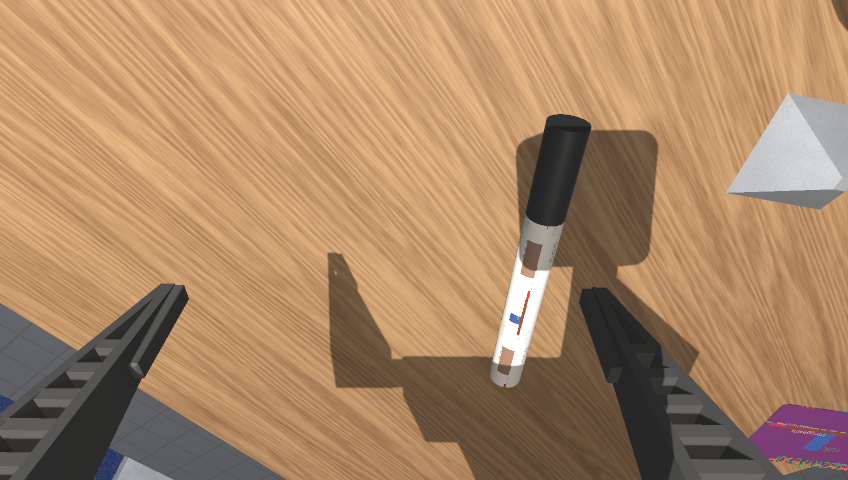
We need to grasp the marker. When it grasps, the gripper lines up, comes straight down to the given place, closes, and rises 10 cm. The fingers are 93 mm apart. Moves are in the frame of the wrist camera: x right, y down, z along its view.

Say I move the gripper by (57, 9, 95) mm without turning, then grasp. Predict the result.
The fingers miss it, and close on air.

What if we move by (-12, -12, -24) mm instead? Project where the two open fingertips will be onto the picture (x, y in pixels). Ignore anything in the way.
(64, 241) and (555, 245)

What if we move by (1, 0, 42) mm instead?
(251, 277) and (541, 280)
